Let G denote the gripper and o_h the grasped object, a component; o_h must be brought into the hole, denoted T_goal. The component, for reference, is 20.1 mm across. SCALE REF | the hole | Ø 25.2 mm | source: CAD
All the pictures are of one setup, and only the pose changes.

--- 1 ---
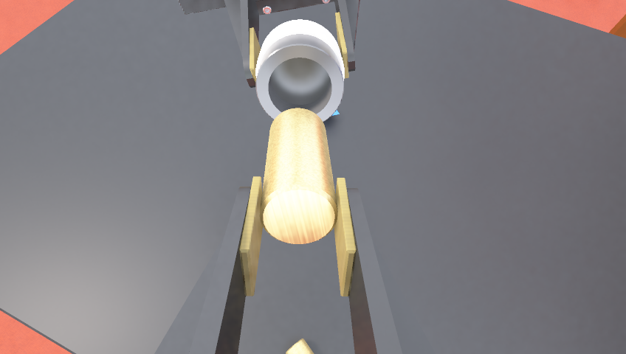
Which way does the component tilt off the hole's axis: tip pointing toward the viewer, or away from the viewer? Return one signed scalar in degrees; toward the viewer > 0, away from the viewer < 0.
-2
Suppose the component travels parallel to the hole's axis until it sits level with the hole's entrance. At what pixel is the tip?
[298, 107]

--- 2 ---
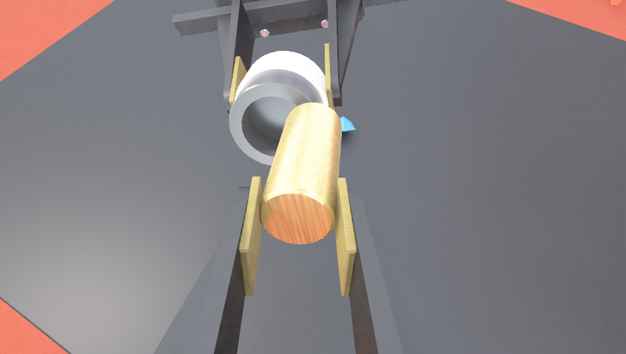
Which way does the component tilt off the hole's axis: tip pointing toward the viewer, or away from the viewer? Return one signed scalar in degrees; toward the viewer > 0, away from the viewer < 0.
3
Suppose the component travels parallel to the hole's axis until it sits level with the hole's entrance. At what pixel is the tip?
[314, 122]

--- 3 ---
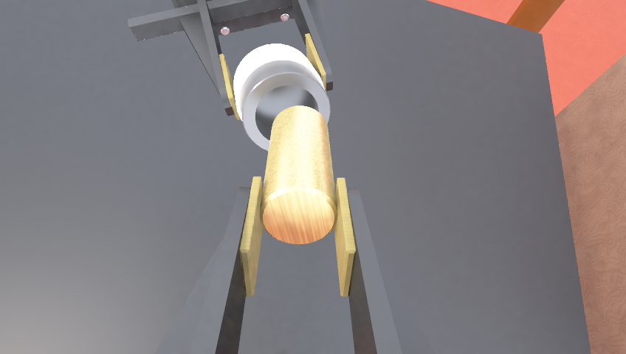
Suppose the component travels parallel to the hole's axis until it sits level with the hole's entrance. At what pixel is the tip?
[292, 113]

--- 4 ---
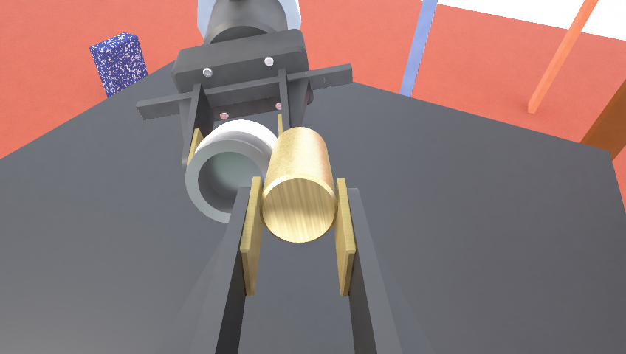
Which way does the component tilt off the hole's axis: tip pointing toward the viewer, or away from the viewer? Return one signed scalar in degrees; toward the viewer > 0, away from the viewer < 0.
3
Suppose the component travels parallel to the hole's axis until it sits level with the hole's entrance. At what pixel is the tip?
[300, 152]

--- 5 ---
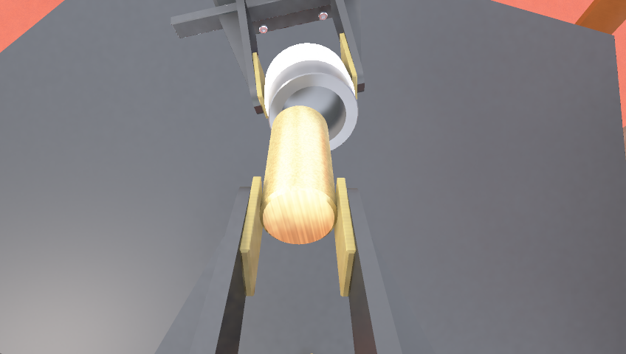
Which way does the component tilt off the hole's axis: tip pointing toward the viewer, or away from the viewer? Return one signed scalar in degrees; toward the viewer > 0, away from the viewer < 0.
-1
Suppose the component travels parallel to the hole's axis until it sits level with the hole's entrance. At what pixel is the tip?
[297, 116]

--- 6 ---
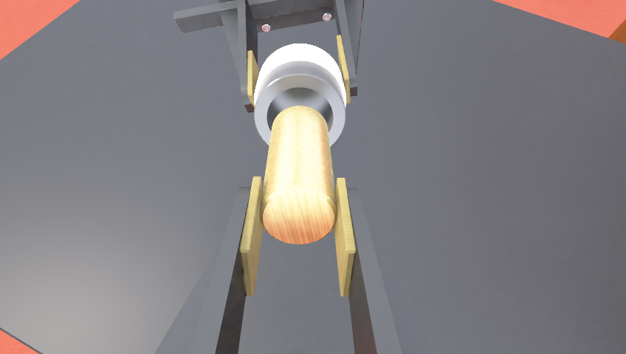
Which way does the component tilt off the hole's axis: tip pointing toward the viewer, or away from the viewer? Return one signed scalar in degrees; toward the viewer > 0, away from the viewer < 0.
0
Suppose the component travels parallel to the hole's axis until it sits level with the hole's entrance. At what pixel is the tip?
[300, 118]

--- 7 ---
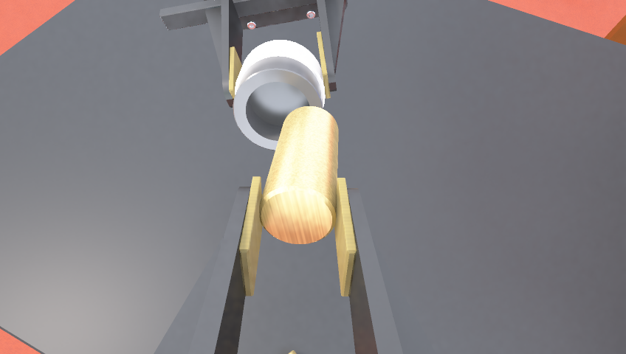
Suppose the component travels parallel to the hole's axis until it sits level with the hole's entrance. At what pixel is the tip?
[309, 113]
